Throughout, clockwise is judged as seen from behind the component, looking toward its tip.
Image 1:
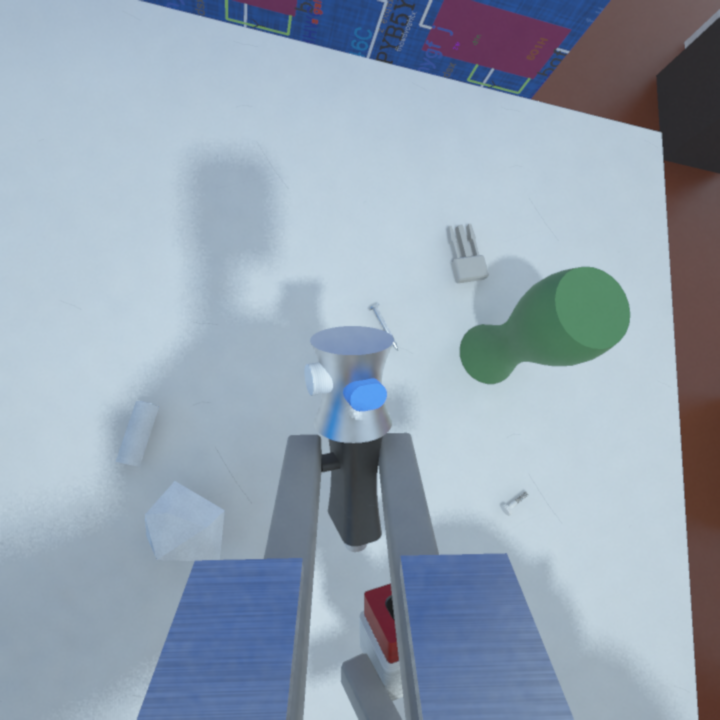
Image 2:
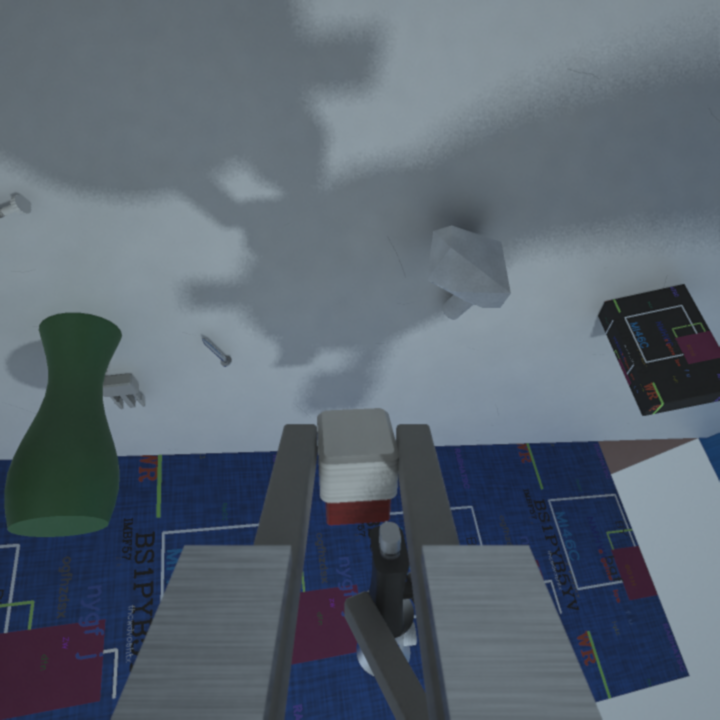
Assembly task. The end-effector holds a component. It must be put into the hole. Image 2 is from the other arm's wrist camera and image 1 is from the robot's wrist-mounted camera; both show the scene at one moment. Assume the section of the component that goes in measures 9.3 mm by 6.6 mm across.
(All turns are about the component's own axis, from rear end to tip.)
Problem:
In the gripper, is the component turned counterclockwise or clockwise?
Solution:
Counterclockwise
